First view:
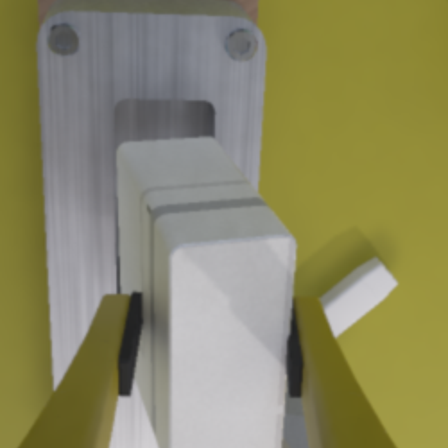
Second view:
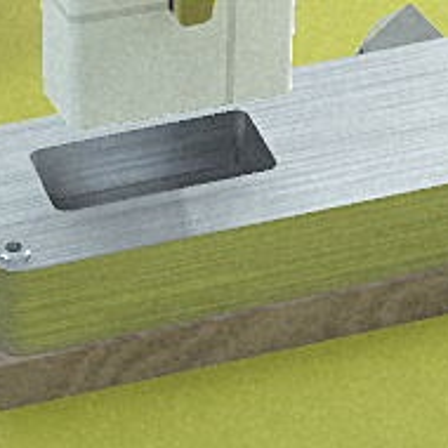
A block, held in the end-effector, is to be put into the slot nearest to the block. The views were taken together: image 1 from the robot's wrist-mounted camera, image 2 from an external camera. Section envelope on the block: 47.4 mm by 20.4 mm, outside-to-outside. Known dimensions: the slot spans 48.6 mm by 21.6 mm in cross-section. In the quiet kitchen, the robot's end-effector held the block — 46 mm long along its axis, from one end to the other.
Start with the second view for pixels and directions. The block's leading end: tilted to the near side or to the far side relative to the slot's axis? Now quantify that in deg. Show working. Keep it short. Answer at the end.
Leading end at (166, 91)
10 mm back along its center line: (167, 46)
If it were straight, that would be at (167, 51)
The difference has a component of 5.2 px to the far side
At about 2.95 px/mm, that's 5.2 / 2.95 = 1.8 mm
Its rear end leans asin(1.8 / 10) = 10° that way, so its leading end points to the near side
Final answer: 10° to the near side
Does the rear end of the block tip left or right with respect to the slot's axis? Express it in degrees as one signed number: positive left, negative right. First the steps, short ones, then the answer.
Leading end at (166, 91)
10 mm back along its center line: (167, 46)
If it were straight, that would be at (167, 51)
The difference has a component of 0.9 px left
At about 4.97 px/mm, that's 0.9 / 4.97 = 0.2 mm
Its rear end leans asin(0.2 / 10) = 1° that way, so its leading end points right
Final answer: 1
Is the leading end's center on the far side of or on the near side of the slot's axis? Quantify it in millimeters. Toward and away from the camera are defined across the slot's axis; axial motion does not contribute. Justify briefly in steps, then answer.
The second view: leading end at (166, 91), slot at (152, 159)
The first view: leading end at (168, 247), slot at (164, 206)
Let g be the gap along the axis, d the offset away from the second view's camera, and s the offset to the right in the second view
s ≈ 2.4 mm
In the second view it looks 13.8 mm out along the axis: 0.79 g + 0.62 d = 13.8
In the first view it looks -0.3 mm across the axis (right is positive): 0.89 d - 0.46 s = -0.3
Solving: g = 16.8 mm, d = 0.9 mm
Final answer: 0.9 mm to the far side
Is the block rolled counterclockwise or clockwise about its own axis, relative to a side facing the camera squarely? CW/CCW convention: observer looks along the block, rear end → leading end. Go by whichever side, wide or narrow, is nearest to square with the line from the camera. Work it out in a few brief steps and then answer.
Across its leading end, its midline runs from (56, 110) to (274, 73)
Square to the camera, that would run from (50, 92) to (283, 91)
So it's rolled about 21° counterclockwise
Final answer: counterclockwise
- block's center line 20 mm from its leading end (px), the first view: (191, 293)
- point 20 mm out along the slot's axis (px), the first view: (168, 242)
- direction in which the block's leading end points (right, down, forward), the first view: [-0.31, -0.47, 0.83]
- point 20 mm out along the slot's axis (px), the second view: (155, 81)
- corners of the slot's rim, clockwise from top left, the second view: (26, 151), (244, 107), (280, 168), (56, 213)
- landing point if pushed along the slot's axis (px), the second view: (164, 157)
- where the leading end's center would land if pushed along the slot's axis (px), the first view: (164, 217)
